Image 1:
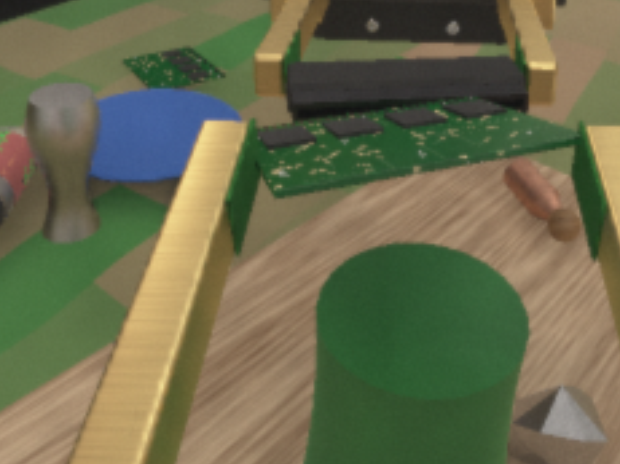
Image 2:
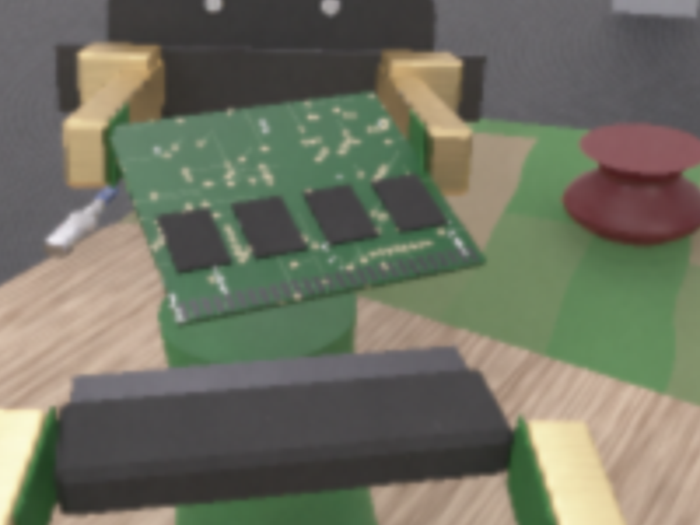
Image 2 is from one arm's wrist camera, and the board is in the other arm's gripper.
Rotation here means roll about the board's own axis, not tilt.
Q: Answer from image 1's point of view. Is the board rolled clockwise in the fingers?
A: No
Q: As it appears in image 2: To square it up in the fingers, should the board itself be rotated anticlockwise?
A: Yes
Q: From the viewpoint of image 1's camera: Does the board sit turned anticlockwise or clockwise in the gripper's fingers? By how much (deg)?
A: Anticlockwise, 5°
